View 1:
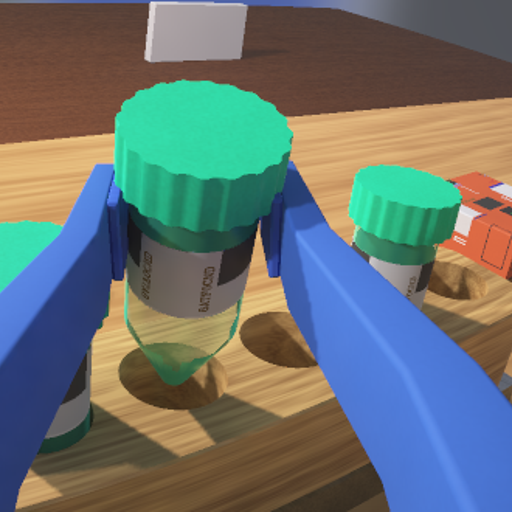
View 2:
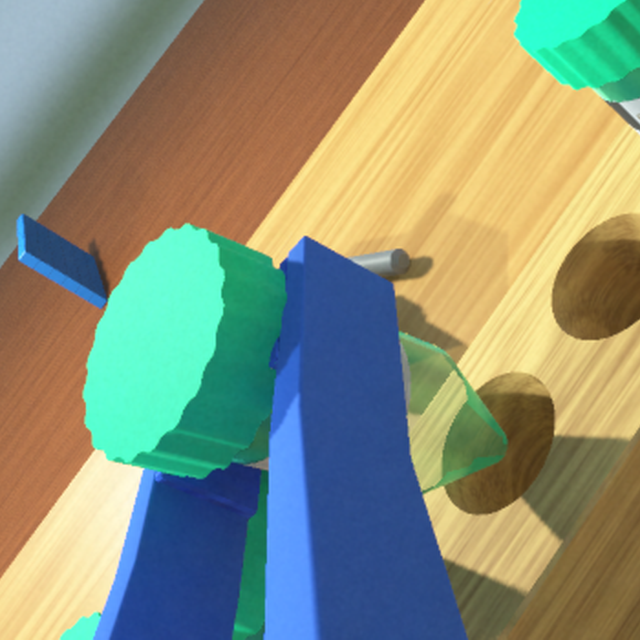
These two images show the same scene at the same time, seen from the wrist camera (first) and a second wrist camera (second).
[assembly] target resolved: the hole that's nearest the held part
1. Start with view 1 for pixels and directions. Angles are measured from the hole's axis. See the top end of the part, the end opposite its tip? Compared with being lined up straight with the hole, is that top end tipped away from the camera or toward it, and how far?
Toward the camera, 15 degrees.
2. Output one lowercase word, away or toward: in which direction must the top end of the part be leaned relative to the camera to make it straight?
away
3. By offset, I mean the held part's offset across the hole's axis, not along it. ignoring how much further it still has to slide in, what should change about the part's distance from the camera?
make it farther
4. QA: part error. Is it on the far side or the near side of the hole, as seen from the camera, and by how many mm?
Near side, 1.5 mm
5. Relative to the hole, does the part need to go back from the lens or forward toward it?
Back from the lens, 1.5 mm.
